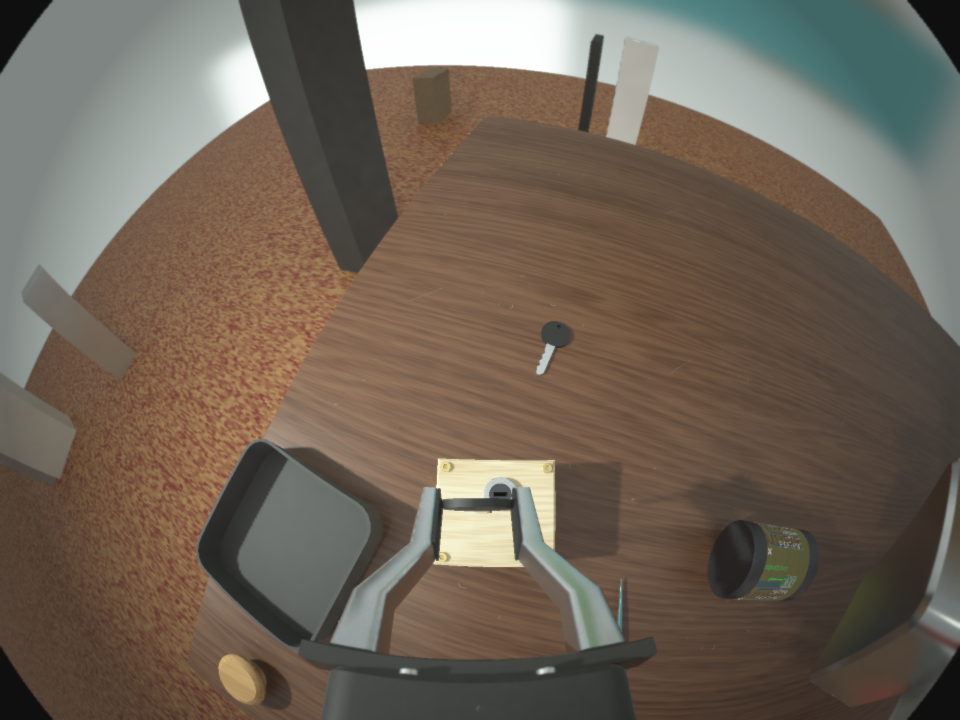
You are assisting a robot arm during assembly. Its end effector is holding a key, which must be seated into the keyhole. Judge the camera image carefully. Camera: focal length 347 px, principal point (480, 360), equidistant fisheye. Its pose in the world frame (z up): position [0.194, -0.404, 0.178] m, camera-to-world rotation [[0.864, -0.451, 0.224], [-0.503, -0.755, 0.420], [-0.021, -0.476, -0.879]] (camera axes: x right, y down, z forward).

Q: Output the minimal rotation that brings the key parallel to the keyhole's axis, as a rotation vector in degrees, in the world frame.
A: [6, 1, 0]
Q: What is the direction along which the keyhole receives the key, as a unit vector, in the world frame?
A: [0.04, 0.06, -1.00]
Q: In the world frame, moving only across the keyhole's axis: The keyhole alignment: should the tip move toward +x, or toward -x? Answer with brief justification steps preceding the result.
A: Move to the right ≈ 8.5 mm, along [0.86, -0.50, 0.00]
Move toward the bottom of the picture ≈ -10.1 mm, along [-0.50, -0.86, -0.08]
x: 8.5 × 0.86 + -10.1 × -0.5 = 12.4 mm
Final answer: +x
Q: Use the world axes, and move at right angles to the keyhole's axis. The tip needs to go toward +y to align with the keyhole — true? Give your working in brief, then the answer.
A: Move to the right ≈ 8.5 mm, along [0.86, -0.50, 0.00]
Move toward the bottom of the picture ≈ -10.1 mm, along [-0.50, -0.86, -0.08]
y: 8.5 × -0.5 + -10.1 × -0.86 = 4.4 mm
Final answer: yes
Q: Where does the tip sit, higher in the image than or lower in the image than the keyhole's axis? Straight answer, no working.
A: lower
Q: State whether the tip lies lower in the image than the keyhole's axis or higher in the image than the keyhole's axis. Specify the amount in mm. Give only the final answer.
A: lower, 10.1 mm
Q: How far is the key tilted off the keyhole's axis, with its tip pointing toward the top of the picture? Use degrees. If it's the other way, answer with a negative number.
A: -4
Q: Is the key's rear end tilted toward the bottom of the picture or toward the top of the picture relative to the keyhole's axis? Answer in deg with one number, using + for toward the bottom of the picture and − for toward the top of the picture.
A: -4
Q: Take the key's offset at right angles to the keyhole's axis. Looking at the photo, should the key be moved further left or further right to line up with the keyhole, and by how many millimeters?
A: Further right, 8.5 mm
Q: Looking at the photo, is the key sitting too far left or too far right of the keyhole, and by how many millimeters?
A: Too far left, 8.5 mm
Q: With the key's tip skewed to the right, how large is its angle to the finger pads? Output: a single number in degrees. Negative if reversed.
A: 6
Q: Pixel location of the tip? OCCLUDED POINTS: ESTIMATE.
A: (485, 511)
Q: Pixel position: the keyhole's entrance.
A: (500, 494)
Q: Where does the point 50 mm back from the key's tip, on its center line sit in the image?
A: (475, 504)
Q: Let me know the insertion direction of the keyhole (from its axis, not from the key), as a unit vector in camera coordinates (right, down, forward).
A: [0.02, 0.41, 0.91]
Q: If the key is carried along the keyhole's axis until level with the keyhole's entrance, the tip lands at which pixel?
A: (486, 510)
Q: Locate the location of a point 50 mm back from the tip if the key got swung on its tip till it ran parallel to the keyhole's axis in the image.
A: (485, 514)
